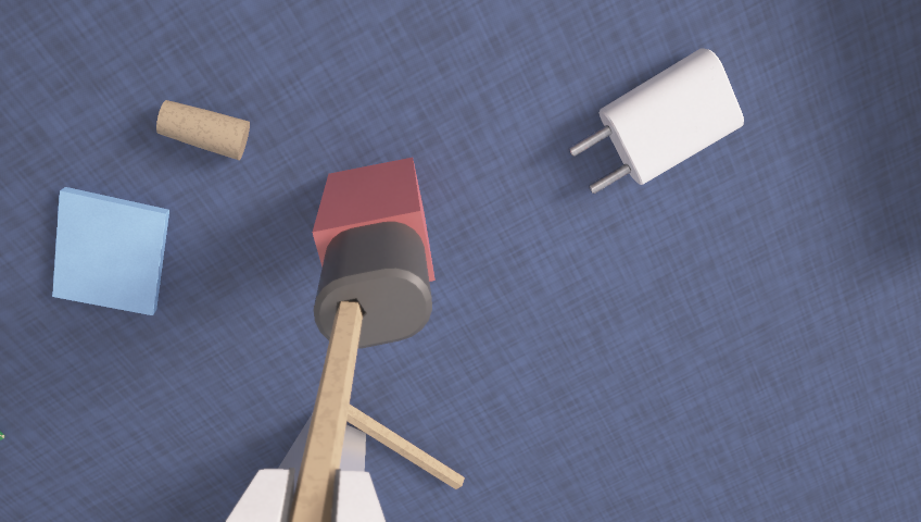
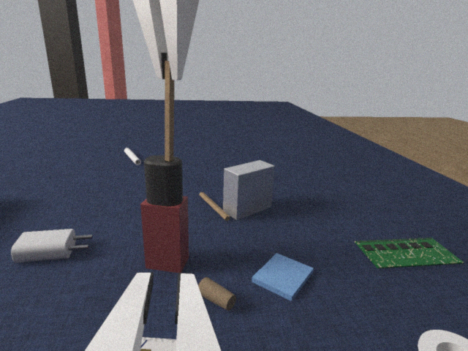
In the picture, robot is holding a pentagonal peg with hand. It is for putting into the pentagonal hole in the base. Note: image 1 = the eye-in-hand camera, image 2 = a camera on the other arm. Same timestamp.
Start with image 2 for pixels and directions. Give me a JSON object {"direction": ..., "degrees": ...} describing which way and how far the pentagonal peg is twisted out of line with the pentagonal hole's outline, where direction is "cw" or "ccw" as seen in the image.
{"direction": "cw", "degrees": 17}

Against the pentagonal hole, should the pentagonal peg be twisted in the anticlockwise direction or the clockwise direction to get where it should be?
anticlockwise

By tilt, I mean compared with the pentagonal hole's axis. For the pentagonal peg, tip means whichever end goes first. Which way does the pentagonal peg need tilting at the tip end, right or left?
Right

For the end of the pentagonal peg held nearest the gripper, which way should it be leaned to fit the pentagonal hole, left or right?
left

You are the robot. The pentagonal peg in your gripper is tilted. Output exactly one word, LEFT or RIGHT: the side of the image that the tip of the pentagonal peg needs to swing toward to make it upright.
RIGHT
